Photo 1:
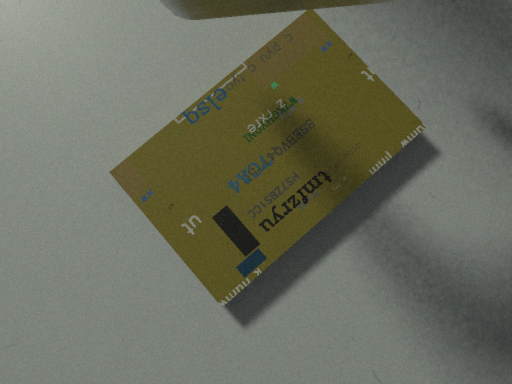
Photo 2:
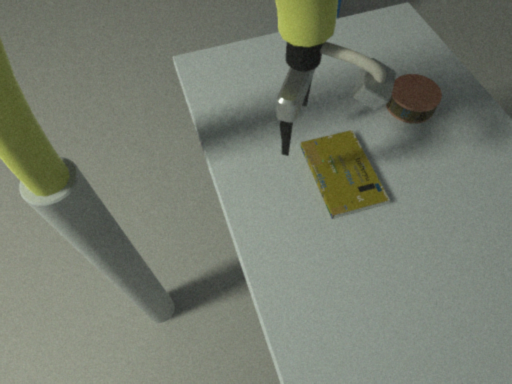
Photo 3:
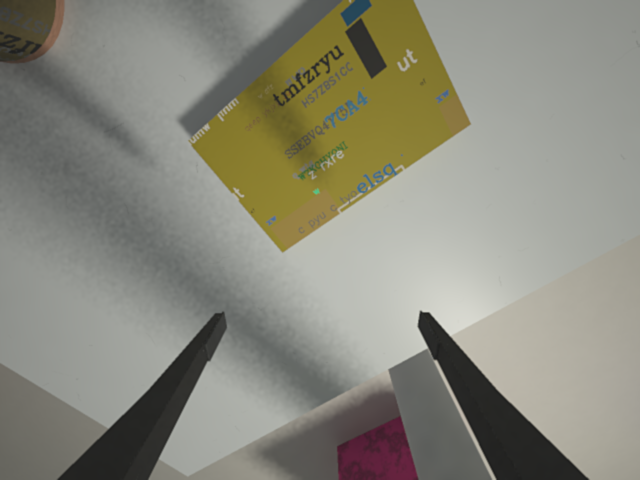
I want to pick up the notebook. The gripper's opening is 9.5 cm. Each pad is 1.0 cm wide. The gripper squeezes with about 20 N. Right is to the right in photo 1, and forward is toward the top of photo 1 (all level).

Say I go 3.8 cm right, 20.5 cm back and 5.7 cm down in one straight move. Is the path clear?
Yes
